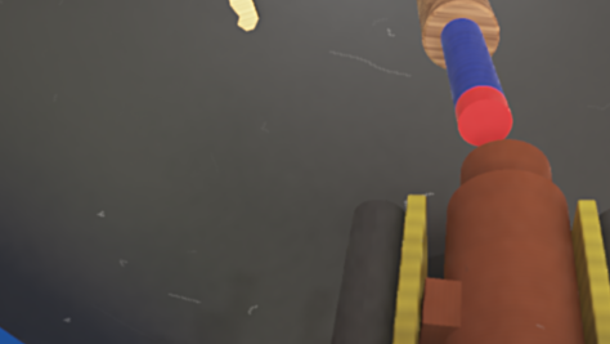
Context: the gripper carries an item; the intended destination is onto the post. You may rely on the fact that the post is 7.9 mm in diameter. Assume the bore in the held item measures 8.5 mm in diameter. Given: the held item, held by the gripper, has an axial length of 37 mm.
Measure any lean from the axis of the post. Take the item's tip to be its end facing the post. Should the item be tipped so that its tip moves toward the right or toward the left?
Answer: Its tip should move toward the left.

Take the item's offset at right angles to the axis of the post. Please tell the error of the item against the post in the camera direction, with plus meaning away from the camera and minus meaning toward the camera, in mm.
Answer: +6.2 mm

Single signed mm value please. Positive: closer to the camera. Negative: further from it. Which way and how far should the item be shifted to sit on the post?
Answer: 6.2

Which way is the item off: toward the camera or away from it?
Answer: Away from the camera, 6.2 mm.

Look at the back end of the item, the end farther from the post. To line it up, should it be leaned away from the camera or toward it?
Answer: Toward it

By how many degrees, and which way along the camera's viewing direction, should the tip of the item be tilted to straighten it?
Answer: 6° away from the camera

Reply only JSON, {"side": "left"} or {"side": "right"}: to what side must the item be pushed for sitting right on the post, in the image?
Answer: {"side": "left"}
